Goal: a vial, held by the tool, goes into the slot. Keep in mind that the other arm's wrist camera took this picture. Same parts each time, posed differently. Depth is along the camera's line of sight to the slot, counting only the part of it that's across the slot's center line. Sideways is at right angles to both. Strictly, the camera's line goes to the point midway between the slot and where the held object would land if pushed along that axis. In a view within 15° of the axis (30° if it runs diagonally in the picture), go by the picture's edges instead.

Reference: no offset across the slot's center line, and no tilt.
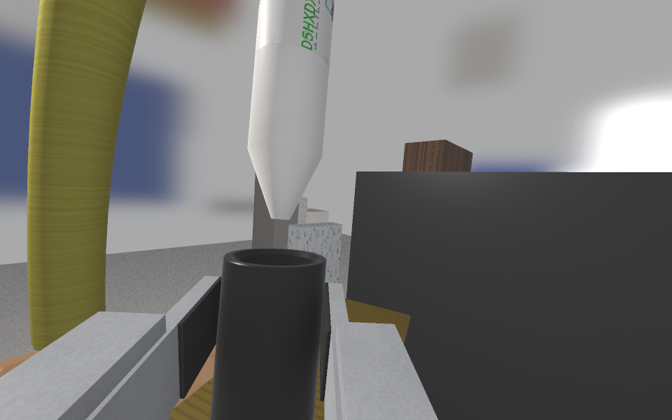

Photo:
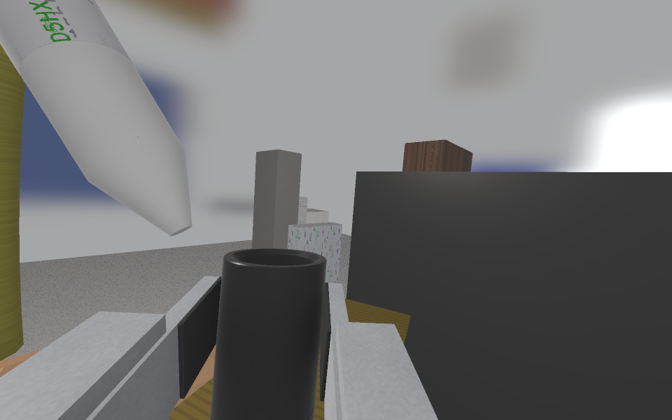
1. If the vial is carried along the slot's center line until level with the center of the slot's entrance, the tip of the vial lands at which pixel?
[179, 254]
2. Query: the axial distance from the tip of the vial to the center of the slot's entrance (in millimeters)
8.2 mm

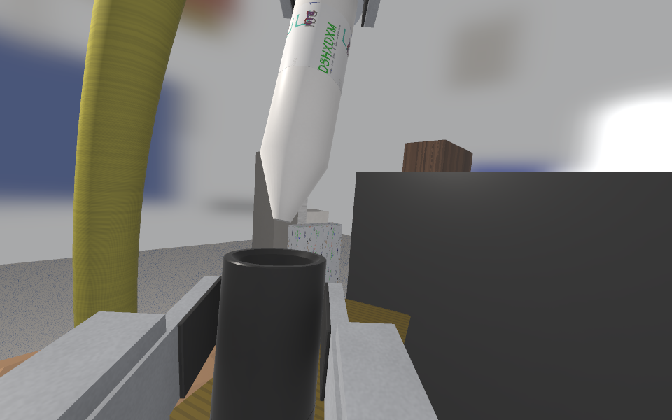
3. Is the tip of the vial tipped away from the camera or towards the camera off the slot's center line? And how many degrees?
towards, 8°
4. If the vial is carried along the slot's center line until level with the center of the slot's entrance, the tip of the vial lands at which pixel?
[279, 254]
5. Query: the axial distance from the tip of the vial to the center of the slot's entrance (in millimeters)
13.7 mm

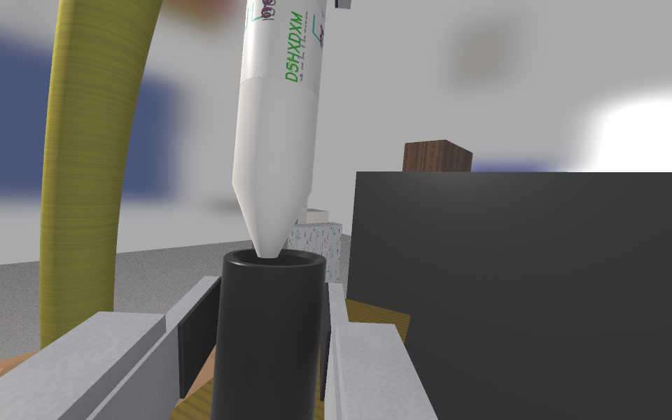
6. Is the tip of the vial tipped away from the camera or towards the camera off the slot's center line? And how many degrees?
0°
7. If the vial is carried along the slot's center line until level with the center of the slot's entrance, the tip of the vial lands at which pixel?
[267, 257]
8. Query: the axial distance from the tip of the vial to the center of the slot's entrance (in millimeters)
0.4 mm

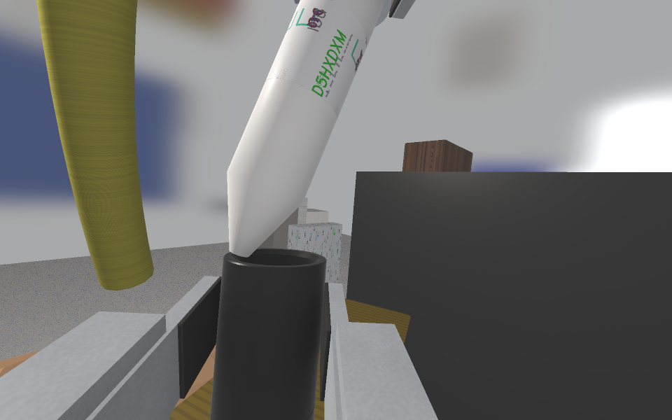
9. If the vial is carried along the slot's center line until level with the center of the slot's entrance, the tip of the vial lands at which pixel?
[239, 256]
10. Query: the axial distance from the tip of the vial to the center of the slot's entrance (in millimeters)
1.2 mm

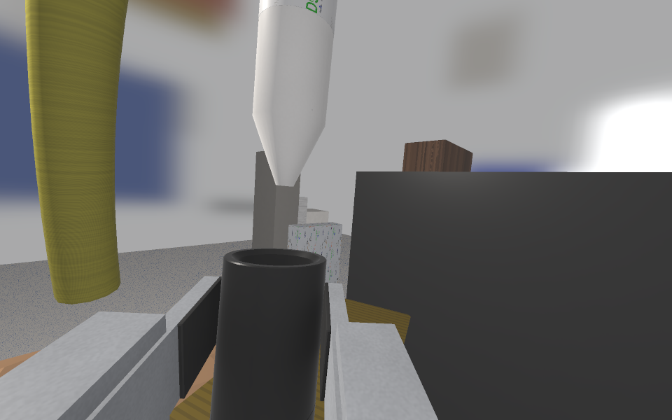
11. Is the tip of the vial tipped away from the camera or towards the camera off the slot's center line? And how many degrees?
away, 7°
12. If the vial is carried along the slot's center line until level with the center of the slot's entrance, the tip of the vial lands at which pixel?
[279, 253]
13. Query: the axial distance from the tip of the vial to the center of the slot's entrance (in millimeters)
28.0 mm

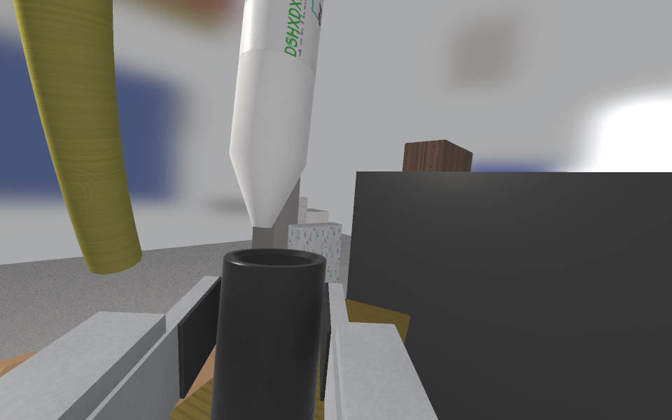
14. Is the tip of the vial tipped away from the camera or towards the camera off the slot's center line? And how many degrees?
away, 1°
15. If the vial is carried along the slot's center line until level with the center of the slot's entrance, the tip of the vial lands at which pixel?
[259, 255]
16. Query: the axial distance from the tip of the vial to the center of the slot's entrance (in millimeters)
11.0 mm

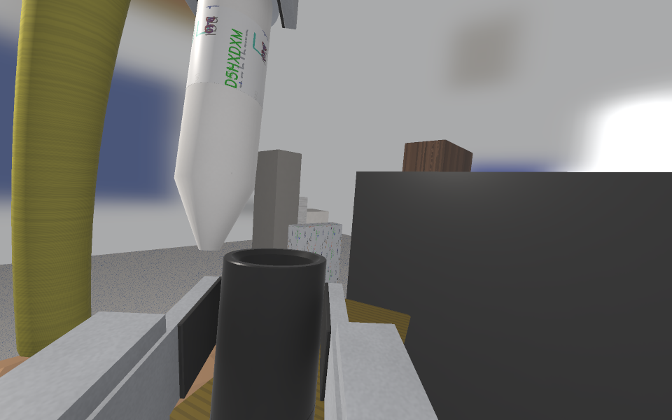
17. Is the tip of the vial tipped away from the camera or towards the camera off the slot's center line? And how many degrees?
towards, 5°
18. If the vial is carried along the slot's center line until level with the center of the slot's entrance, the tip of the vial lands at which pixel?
[209, 251]
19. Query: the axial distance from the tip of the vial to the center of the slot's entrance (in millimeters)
0.5 mm
